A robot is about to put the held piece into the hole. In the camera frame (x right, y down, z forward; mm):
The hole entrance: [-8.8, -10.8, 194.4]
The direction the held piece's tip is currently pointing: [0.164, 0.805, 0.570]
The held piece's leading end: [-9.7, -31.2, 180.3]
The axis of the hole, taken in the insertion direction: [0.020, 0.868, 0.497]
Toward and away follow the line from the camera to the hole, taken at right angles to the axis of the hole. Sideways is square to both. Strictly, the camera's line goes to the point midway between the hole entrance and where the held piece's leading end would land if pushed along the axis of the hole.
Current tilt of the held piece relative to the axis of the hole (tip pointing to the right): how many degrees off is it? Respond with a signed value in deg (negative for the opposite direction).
+9
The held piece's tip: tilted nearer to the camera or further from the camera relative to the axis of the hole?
further
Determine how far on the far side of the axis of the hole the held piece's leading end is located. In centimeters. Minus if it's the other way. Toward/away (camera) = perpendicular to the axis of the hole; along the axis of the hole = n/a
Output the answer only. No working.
-0.20
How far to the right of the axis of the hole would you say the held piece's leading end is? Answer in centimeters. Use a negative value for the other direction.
-0.05
